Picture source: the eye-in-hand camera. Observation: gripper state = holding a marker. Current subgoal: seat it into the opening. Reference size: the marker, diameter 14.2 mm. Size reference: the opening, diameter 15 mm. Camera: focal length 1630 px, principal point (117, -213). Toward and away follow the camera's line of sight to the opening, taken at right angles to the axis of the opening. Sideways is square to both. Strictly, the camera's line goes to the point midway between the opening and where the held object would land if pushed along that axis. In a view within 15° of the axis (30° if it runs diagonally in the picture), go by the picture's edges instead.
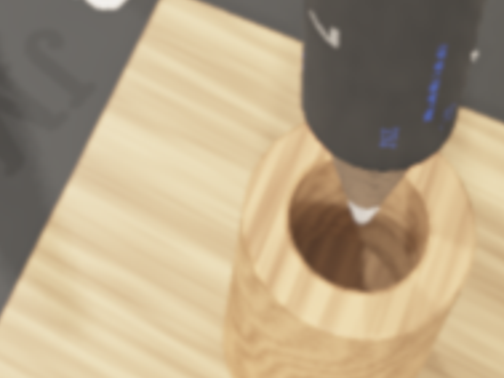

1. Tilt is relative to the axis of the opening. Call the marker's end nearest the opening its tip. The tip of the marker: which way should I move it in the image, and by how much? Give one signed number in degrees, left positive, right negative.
4°
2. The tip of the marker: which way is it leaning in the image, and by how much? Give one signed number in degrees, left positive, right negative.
-4°
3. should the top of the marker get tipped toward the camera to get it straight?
no
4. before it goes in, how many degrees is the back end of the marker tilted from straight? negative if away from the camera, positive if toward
+2°
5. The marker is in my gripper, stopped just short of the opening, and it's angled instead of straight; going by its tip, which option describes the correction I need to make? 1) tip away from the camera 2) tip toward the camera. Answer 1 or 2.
2
